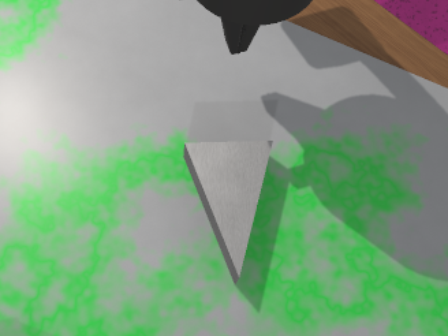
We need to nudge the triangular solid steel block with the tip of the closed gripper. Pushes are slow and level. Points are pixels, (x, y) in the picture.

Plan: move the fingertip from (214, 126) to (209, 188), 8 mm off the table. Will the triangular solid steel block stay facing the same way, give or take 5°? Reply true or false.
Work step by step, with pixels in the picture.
In the picture, it goes mostly down.
The center of mass is at (230, 190).
The push's line passes left of the center of mass.
Pushing down, left of the center of mass, turns it counterclockwise.
Answer: false
